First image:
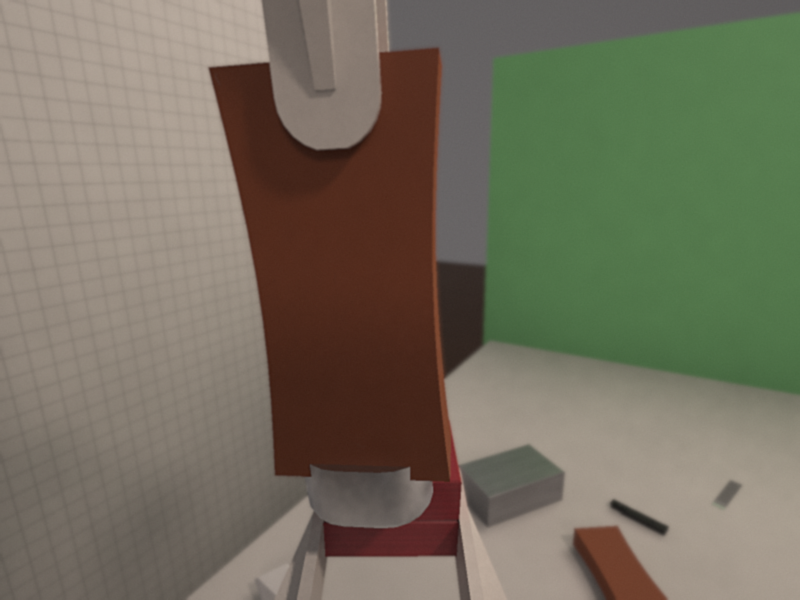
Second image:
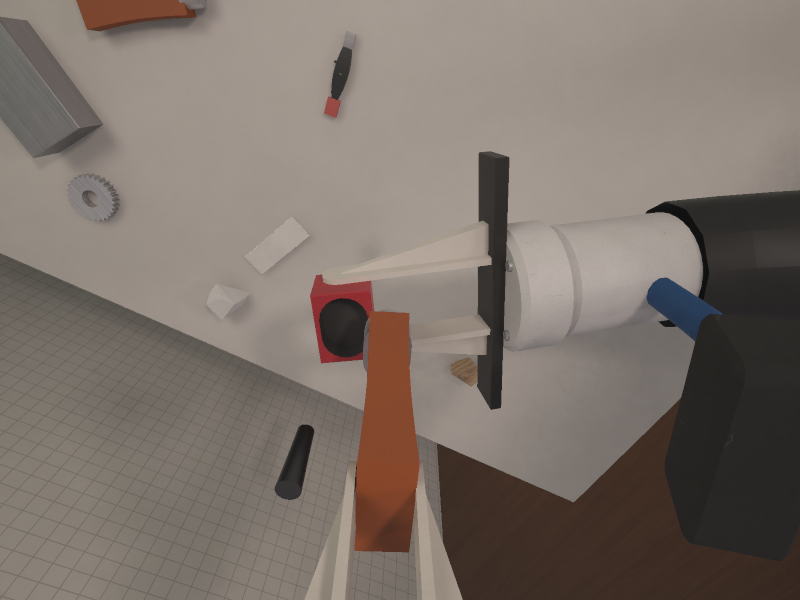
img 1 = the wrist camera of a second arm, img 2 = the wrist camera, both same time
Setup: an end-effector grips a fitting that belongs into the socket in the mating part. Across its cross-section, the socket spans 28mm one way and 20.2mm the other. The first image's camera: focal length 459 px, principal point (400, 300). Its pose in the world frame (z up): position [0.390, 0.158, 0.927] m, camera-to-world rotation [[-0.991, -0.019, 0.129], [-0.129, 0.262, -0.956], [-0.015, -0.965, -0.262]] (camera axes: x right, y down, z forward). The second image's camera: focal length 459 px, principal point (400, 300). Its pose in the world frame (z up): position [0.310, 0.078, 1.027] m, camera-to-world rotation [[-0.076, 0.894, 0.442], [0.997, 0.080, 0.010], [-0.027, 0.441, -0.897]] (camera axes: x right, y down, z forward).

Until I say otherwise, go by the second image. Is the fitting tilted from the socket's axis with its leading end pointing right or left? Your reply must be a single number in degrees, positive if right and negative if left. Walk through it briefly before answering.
Leading end at (387, 335)
50 mm back along its center line: (386, 419)
If it were straight, that would be at (392, 411)
The difference has a component of 5.8 px left
At about 3.11 px/mm, that's 5.8 / 3.11 = 1.9 mm
Its tail end leans asin(1.9 / 50) = 2° that way, so its leading end points right
Answer: 2
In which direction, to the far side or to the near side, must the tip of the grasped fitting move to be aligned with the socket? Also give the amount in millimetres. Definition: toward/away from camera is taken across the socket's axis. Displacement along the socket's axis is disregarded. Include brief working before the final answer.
The second image: leading end at (387, 335), socket at (344, 328)
The first image: leading end at (370, 494), socket at (391, 446)
Let g be the gap along the axis, d the offset away from the second image's camera, and s the offset to the right in the second image
s ≈ 17.8 mm
In the second image it looks 1.0 mm out along the axis: 0.47 g + 0.88 d - 0.09 s = 1.0
In the first image it looks -9.8 mm out along the axis: 0.79 g + 0.07 d - 0.61 s = -9.8
Solving: g = 1.1 mm, d = 2.4 mm
Answer: near side, 2.4 mm
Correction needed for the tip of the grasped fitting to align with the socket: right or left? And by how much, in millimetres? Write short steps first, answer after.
Leading end at (387, 335), socket at (344, 328)
Gap along the axis ≈ 1.1 mm
Pushed straight in, it lands at (387, 334)
Its miss has a component of 42.6 px right
Scale that way ≈ 2.4 px/mm
Offset = 42.6 / 2.4 = 17.8 mm
Answer: left, 17.8 mm
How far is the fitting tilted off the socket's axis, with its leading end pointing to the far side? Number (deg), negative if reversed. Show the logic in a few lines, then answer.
If it were straight, the fitting would be seen about 29° from end-on
It's seen about 33° from end-on
Its tail end leans 33 - 29 = 4° to the far side, so its leading end points to the near side
Answer: -4
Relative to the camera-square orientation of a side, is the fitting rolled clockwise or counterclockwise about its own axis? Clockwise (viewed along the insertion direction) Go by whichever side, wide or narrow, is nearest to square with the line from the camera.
clockwise
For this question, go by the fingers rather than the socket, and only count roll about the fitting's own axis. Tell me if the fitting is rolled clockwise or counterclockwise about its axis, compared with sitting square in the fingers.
clockwise
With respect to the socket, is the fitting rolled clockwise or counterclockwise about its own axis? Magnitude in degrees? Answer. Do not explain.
clockwise, 7°
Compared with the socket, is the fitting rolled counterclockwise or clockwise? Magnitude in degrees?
clockwise, 7°
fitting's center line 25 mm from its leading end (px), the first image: (361, 391)
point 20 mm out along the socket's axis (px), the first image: (391, 376)
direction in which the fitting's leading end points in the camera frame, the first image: [0.05, 0.95, 0.30]
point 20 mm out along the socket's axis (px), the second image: (342, 353)
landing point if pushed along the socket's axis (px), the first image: (371, 498)
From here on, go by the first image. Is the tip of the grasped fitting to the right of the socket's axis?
no
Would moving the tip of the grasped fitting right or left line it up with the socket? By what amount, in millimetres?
right, 4.9 mm
